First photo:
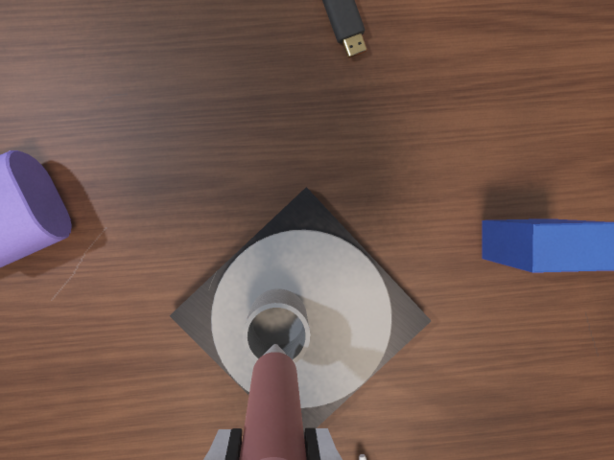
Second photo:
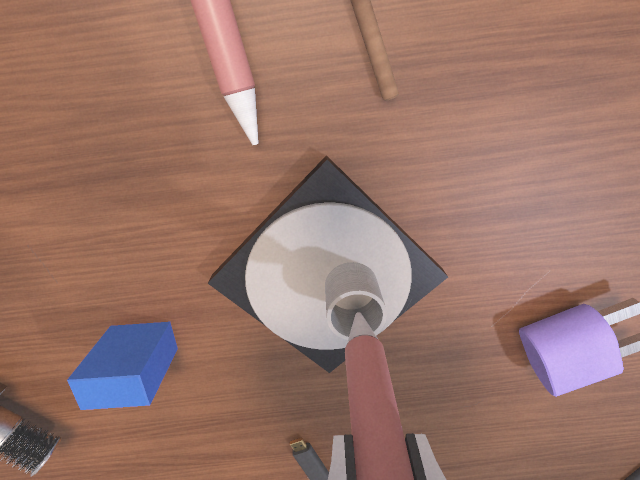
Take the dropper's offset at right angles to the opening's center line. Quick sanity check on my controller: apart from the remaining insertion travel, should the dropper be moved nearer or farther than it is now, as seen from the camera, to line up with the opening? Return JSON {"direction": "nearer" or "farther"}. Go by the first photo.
{"direction": "nearer"}
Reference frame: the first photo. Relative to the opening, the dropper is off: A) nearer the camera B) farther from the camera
B
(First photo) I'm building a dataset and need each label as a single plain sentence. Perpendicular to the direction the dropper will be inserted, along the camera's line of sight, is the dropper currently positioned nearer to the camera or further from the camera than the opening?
It is positioned further from the camera.
